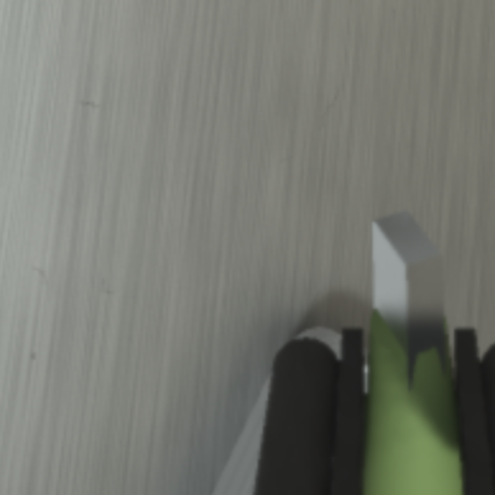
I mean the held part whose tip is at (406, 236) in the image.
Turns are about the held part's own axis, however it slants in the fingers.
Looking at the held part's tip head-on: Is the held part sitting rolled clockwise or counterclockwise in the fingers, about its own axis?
Counterclockwise

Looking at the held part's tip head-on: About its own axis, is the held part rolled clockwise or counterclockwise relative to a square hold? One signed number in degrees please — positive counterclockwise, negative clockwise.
26
